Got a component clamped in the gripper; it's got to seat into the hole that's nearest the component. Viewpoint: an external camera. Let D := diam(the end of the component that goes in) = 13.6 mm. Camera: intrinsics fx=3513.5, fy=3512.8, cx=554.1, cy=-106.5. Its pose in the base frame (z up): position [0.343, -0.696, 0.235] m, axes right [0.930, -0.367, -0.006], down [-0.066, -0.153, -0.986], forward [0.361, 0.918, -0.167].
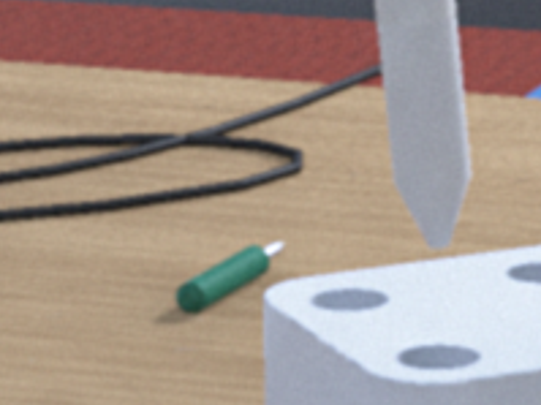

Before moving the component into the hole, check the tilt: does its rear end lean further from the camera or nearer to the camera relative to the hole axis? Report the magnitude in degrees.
further, 3 degrees
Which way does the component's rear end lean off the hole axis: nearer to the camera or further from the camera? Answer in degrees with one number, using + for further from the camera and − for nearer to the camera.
3
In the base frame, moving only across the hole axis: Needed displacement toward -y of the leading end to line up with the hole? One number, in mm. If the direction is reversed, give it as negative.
4.0
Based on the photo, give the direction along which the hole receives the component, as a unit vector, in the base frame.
[0.00, 0.00, -1.00]
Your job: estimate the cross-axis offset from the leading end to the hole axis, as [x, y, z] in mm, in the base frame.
[-1.8, -4.0, 0.0]
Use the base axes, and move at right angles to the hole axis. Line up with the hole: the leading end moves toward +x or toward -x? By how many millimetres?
-x, 1.8 mm
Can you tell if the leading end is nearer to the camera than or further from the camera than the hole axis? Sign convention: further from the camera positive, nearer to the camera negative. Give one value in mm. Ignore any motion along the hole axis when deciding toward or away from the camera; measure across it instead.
4.3
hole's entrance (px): [438, 357]
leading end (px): [439, 246]
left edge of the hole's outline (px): [395, 357]
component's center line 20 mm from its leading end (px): [428, 134]
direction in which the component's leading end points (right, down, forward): [0.09, 0.99, 0.12]
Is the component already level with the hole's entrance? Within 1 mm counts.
no
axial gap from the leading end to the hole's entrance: 18.7 mm
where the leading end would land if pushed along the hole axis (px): [440, 349]
